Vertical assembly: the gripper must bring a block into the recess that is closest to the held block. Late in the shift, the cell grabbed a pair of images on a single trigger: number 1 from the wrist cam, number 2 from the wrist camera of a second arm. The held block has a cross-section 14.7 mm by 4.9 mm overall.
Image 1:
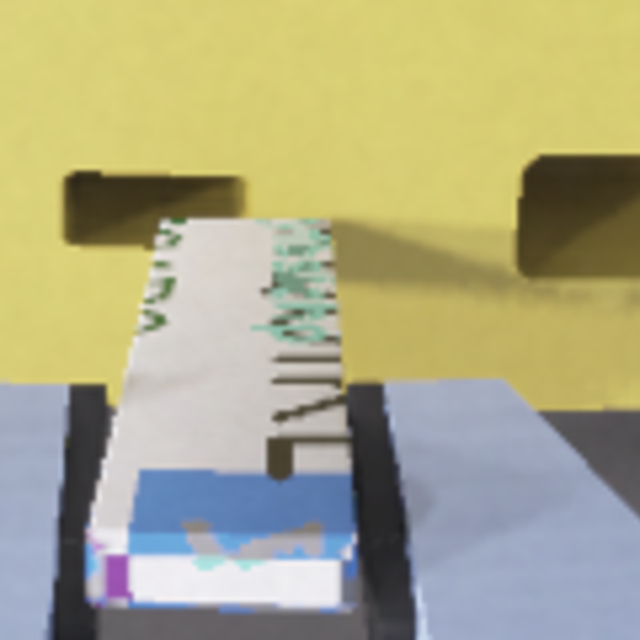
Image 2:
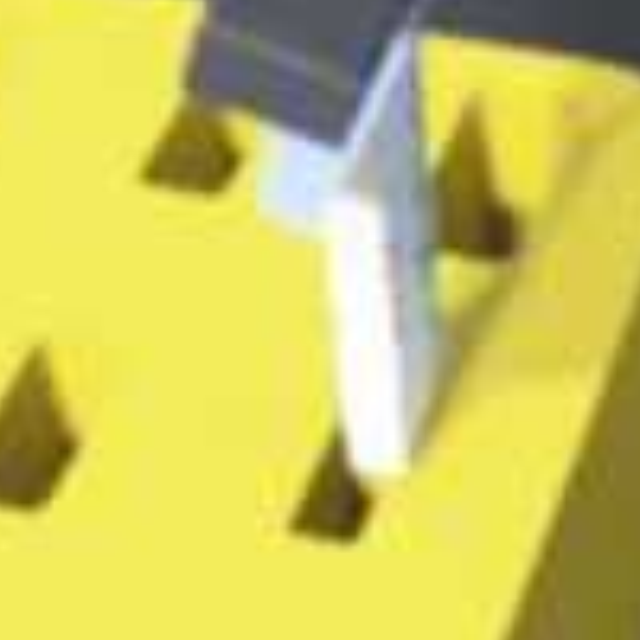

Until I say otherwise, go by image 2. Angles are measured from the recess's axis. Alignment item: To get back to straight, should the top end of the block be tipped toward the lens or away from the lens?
The top end should be tipped 3° away from the lens.
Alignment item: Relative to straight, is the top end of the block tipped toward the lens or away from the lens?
The top end is tipped 3° toward the lens.
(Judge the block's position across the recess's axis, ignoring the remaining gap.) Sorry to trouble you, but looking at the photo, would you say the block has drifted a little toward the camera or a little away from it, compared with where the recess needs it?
away
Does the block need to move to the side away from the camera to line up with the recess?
No
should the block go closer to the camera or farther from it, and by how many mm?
closer to the camera, 6.6 mm
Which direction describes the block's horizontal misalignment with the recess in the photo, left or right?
Right
